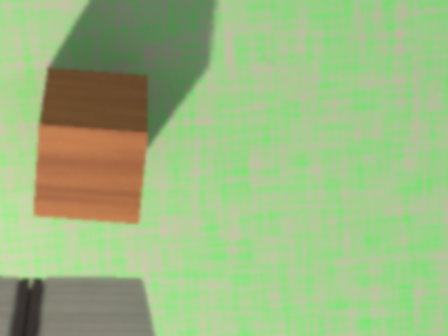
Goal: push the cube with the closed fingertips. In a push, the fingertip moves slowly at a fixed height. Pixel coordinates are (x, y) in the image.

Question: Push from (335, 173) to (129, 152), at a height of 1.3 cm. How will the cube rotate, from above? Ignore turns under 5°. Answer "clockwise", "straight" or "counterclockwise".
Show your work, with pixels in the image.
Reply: In the image, it goes mostly left.
The center of mass is at (91, 143). Projected to the push's height, it's at (91, 149).
The push's line passes through the center of mass.
Pushing left, through the center of mass, slides it with almost no turn.
Answer: straight
